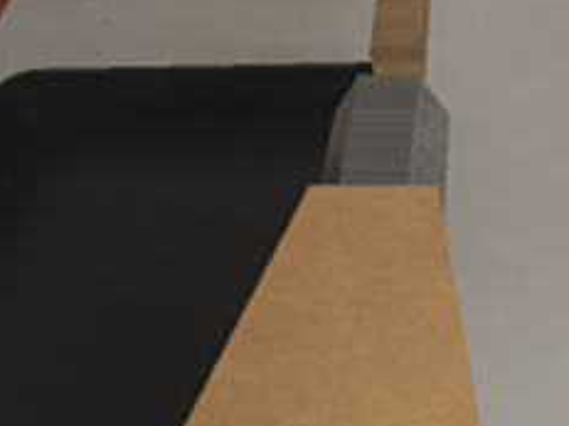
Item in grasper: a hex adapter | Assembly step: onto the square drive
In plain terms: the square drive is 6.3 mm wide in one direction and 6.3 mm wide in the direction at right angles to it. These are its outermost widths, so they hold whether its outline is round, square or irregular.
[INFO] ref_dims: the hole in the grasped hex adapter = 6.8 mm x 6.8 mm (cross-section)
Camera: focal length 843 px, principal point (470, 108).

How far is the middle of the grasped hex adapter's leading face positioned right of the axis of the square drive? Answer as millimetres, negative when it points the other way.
0
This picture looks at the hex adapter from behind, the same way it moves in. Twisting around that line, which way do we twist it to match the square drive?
Counterclockwise.
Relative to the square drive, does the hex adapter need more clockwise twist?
No.
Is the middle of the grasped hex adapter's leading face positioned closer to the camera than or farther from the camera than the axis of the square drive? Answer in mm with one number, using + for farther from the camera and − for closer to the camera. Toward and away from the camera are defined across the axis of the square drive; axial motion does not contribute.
0
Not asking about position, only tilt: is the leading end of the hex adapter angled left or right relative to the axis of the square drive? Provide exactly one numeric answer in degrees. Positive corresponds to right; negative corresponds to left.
+1
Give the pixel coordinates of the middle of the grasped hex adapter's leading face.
(392, 111)
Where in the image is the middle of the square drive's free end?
(397, 67)
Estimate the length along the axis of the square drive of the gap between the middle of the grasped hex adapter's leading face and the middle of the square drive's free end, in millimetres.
8 mm
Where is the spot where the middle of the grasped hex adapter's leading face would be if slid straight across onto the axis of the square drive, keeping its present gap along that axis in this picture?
(393, 111)
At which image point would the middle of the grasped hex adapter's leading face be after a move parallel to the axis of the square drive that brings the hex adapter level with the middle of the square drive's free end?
(397, 67)
